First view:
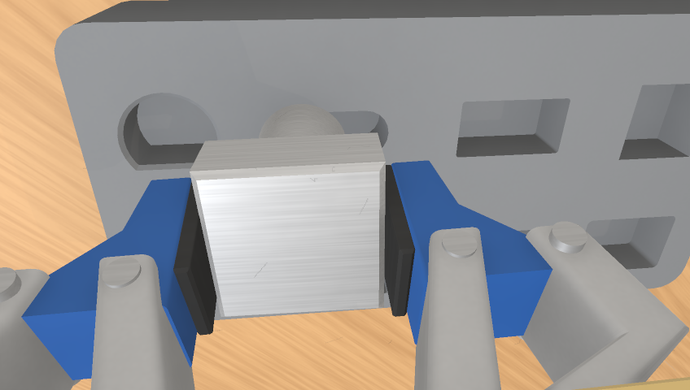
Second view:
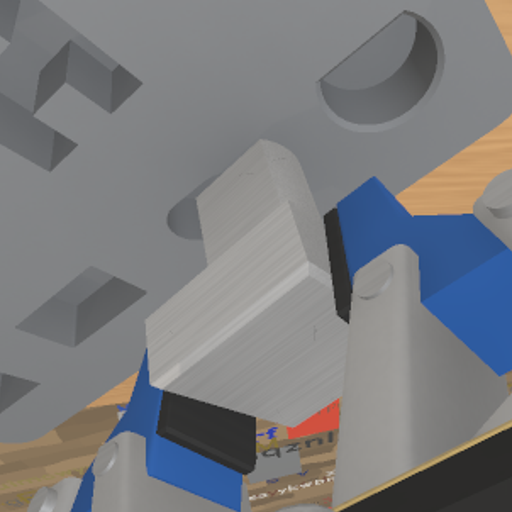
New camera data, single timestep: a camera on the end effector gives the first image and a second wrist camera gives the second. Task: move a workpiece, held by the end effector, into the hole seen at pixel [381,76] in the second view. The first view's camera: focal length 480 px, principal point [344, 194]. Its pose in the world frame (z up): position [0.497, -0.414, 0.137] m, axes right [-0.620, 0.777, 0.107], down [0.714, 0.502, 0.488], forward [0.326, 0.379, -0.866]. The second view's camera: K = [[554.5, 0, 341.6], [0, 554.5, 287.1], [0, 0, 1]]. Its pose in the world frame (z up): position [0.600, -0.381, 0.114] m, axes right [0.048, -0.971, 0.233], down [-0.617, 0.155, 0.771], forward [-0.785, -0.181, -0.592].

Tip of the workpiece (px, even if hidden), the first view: [302, 144]
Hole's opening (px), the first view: [170, 141]
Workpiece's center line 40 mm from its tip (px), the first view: [296, 246]
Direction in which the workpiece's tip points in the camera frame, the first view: [-0.05, -0.49, 0.87]
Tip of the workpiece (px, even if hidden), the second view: [249, 182]
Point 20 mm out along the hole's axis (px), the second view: [417, 149]
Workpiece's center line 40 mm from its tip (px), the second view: [298, 359]
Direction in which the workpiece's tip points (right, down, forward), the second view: [-0.28, -0.74, 0.62]
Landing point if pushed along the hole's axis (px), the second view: [247, 174]
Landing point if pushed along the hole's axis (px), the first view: [302, 140]
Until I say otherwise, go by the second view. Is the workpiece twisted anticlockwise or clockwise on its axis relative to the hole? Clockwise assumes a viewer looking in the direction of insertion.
Anticlockwise
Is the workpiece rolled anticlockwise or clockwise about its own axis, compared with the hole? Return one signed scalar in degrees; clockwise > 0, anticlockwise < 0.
-2
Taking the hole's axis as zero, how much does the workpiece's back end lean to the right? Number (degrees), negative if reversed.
3
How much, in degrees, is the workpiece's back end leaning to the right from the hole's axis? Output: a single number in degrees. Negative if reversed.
3
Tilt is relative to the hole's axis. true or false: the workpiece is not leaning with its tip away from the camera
false
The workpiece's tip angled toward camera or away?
away
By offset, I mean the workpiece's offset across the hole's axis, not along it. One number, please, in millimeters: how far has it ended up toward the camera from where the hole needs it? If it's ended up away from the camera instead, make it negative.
-10.6 mm
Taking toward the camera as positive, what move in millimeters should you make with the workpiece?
10.6 mm
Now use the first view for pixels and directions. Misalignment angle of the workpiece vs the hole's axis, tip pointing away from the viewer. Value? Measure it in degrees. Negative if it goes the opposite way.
-1
